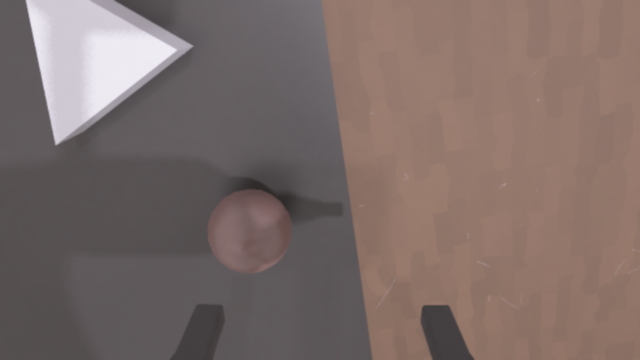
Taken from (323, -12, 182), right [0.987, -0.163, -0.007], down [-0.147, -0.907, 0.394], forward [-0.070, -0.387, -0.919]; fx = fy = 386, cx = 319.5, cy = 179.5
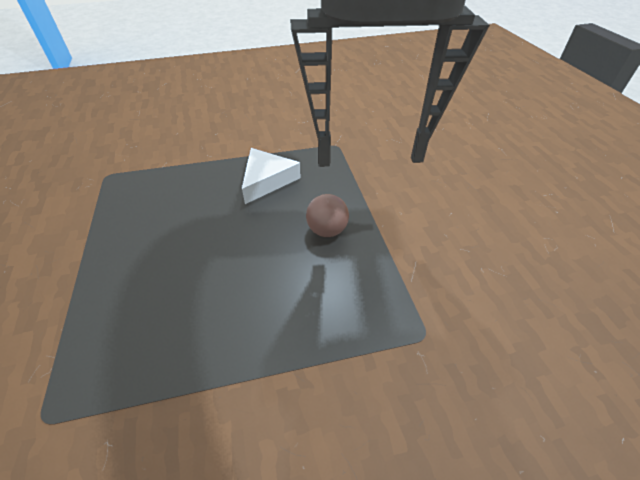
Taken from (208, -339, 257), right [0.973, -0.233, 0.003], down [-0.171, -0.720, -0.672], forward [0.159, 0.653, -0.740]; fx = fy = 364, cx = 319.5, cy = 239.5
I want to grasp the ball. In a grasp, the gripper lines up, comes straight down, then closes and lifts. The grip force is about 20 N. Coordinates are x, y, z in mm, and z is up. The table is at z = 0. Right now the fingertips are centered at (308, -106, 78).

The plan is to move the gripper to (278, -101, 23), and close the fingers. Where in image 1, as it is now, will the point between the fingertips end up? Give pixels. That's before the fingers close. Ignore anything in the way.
(259, 232)

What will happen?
It's held firmly, and lifts cleanly.
